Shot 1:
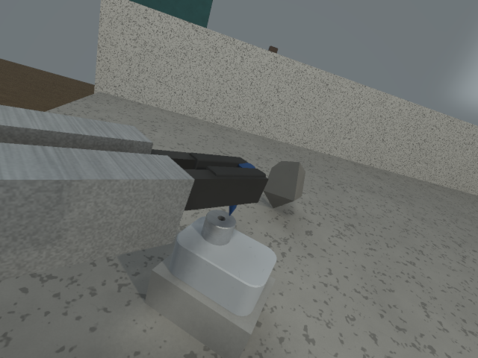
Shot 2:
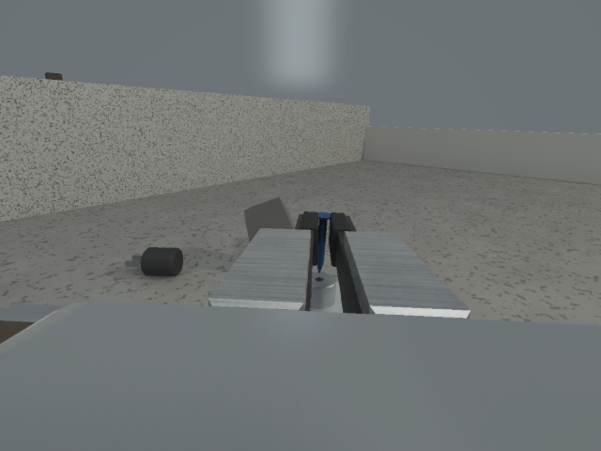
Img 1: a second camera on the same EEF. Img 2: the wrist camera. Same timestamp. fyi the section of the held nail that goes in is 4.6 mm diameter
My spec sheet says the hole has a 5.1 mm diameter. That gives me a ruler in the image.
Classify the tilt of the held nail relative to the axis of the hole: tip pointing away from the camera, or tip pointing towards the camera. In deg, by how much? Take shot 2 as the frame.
2° away
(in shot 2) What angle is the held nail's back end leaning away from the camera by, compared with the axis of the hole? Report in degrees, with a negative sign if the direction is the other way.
-2
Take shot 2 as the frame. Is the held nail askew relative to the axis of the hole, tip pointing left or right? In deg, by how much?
2° left
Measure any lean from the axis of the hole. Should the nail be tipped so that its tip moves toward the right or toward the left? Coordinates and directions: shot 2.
Its tip should move toward the right.
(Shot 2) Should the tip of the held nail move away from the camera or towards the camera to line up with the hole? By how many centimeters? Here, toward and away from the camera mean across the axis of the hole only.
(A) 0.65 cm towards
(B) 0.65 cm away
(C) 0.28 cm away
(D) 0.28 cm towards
A
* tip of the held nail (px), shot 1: [229, 215]
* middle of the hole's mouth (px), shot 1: [221, 218]
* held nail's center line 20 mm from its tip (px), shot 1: [238, 188]
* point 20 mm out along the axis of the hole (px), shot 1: [230, 190]
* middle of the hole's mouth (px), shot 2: [319, 279]
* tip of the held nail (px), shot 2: [319, 273]
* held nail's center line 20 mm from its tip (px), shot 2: [321, 241]
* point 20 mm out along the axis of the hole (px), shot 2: [320, 246]
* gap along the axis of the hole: 0.06 cm
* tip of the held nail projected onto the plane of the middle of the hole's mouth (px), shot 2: [319, 274]
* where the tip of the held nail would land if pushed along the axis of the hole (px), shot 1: [229, 216]
